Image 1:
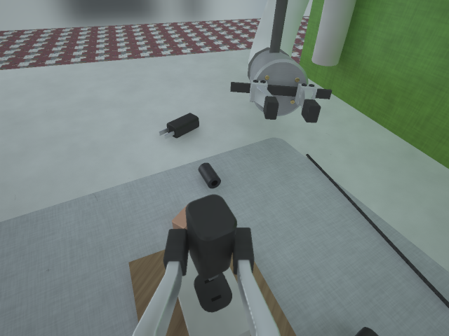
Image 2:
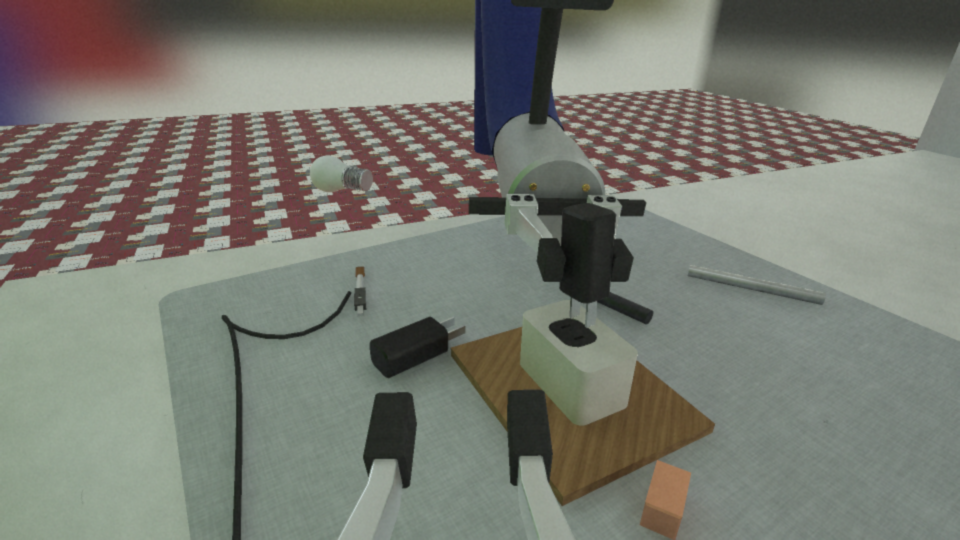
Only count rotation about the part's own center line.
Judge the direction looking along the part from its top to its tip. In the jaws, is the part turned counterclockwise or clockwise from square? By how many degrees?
Counterclockwise, 26°

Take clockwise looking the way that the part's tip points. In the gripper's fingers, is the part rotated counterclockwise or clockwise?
Counterclockwise
